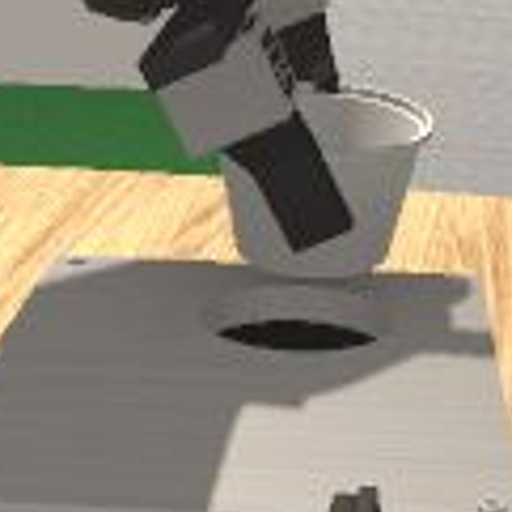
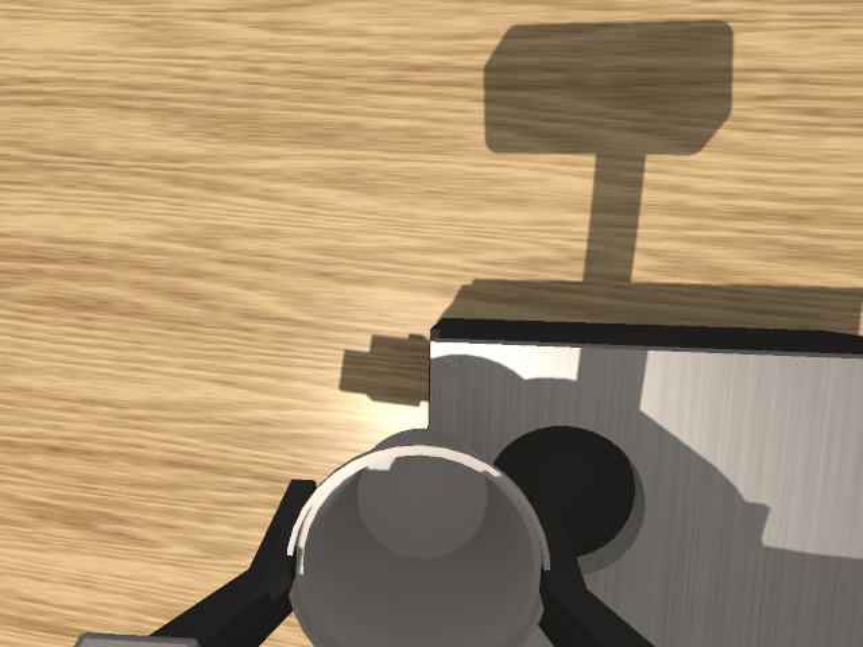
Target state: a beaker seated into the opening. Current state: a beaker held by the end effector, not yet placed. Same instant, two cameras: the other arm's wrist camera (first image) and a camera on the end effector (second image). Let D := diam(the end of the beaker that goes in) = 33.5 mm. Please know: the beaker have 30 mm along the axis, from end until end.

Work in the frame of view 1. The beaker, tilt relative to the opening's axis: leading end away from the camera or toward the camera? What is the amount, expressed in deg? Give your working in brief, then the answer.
If it were straight, the beaker would be seen about 73° from end-on
It's seen about 67° from end-on
Its tail end leans 73 - 67 = 6° toward the camera, so its leading end points away from the camera
So: 6 deg away

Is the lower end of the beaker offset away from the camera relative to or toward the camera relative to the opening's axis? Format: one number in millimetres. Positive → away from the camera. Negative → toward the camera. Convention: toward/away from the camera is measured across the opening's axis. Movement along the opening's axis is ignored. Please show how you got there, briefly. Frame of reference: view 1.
View 1: leading end at (312, 246), opening at (297, 316)
View 2: leading end at (422, 495), opening at (562, 502)
Let g be the gap along the axis, d the offset away from view 1's camera, and s the offset to the right in view 1
s ≈ 2.4 mm
In view 1 it looks 15.3 mm out along the axis: 0.94 g + 0.33 d = 15.3
In view 2 it looks -31.4 mm across the axis (right is positive): -0.95 d + 0.32 s = -31.4
Solving: g = 4.4 mm, d = 33.9 mm
So: +33.9
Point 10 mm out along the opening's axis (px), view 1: (299, 267)
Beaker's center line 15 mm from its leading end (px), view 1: (316, 181)
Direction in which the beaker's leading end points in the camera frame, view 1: [-0.12, 0.85, 0.51]
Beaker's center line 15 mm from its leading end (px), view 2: (420, 528)
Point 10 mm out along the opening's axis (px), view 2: (569, 524)
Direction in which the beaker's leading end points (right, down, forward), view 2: [0.01, -0.09, 1.00]
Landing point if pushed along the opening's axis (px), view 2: (424, 487)
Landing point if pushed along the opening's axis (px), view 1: (311, 265)
